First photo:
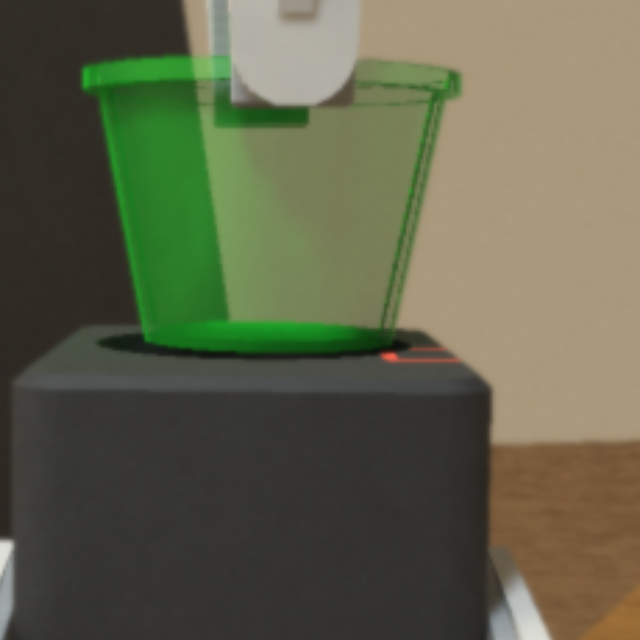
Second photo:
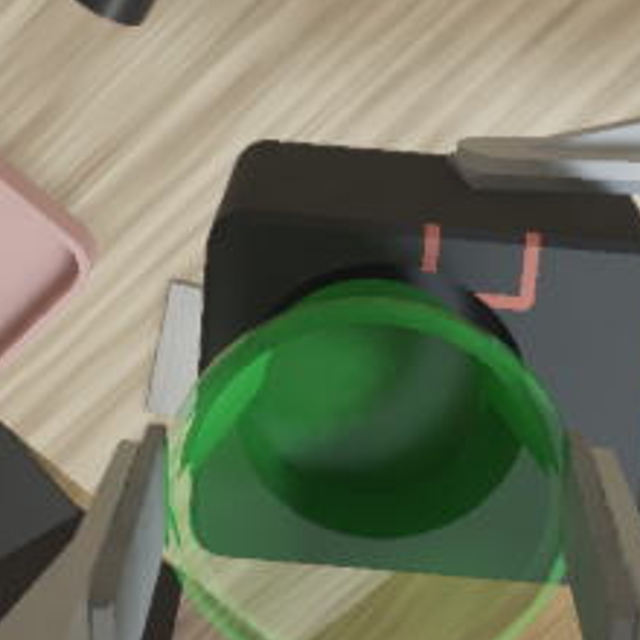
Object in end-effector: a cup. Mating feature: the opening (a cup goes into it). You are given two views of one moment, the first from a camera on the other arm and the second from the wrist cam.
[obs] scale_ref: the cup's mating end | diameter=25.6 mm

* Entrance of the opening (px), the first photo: (253, 342)
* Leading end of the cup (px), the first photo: (268, 339)
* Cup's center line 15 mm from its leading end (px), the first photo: (270, 195)
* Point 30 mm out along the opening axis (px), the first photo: (256, 48)
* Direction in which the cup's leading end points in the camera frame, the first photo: [-0.01, 1.00, 0.07]
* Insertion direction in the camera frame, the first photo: [-0.01, 1.00, 0.07]
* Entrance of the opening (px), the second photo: (381, 404)
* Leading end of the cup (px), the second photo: (370, 391)
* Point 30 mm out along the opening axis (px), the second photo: (382, 533)
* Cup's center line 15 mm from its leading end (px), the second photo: (369, 448)
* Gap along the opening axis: 0.2 mm
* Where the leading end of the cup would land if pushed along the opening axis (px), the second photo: (370, 390)
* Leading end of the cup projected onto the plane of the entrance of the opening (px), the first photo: (268, 341)
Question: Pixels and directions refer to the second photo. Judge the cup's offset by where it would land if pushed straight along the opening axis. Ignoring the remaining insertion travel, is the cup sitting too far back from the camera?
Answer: No.
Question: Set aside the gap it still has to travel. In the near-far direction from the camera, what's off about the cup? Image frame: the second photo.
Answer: It's too near the camera.
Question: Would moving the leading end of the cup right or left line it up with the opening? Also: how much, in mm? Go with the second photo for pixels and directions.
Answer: 1.2 mm right
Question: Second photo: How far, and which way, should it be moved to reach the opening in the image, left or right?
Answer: 1.2 mm right
